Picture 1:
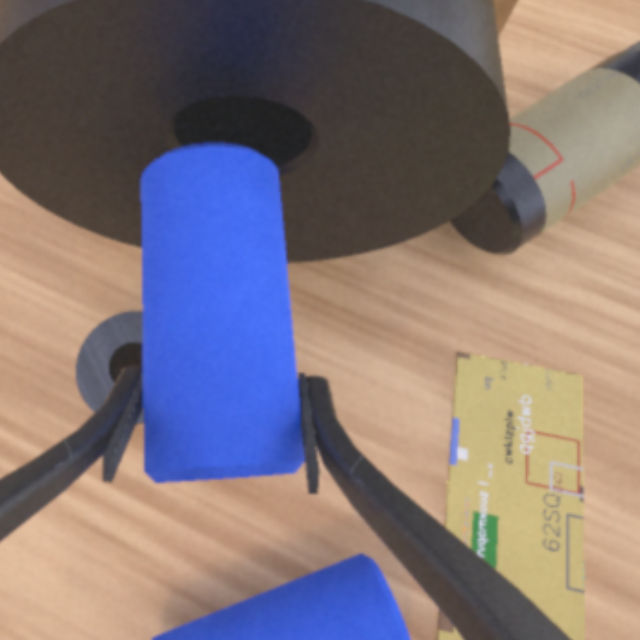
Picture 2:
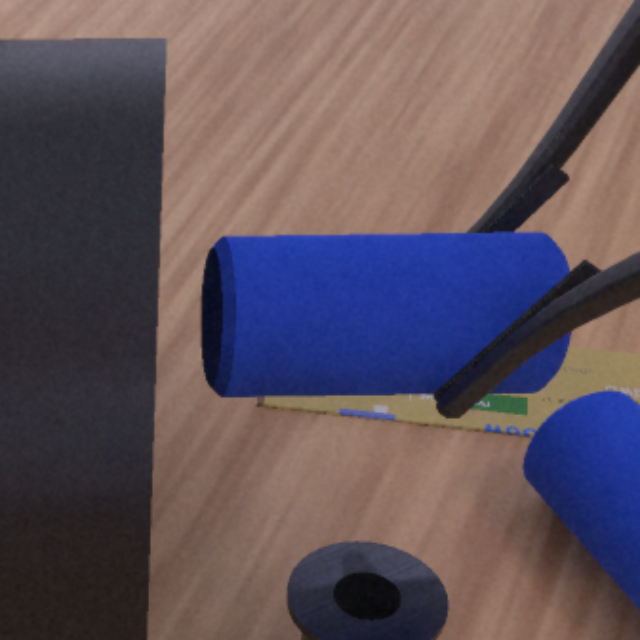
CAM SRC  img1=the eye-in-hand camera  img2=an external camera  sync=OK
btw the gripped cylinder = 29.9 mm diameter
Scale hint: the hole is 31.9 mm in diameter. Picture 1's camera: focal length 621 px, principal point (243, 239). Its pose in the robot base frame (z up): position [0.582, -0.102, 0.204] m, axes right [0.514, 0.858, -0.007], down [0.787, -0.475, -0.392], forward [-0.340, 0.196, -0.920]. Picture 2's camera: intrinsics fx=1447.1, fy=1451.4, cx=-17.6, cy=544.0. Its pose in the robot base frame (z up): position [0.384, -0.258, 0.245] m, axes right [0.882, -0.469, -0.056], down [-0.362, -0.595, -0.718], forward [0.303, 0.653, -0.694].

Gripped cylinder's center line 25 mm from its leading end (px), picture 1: (215, 280)
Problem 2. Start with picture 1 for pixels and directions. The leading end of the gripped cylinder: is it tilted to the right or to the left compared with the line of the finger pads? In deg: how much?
Left, 7°
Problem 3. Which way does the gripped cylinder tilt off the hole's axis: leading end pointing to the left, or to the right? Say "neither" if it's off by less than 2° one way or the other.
Left
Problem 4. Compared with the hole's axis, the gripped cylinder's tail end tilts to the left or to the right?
Right
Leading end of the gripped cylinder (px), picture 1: (210, 172)
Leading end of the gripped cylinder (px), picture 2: (211, 317)
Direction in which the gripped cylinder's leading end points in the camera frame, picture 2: [-1.00, 0.01, 0.00]
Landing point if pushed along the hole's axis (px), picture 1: (213, 133)
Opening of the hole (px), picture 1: (242, 142)
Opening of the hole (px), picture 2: (157, 311)
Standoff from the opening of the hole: 10 mm
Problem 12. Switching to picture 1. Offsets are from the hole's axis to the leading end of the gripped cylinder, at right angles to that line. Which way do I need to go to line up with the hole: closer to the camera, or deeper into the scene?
Deeper into the scene.
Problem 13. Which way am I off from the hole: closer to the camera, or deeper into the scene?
Closer to the camera.
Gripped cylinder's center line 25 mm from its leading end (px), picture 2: (343, 315)
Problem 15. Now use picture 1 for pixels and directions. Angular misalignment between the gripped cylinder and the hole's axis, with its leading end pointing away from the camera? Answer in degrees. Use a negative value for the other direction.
-2
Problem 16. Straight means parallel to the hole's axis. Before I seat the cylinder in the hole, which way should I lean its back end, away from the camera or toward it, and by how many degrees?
Toward the camera, by 2 degrees.
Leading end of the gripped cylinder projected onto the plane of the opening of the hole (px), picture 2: (157, 316)
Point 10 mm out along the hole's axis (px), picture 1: (239, 180)
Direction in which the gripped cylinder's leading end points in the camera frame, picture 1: [-0.06, -0.94, 0.35]
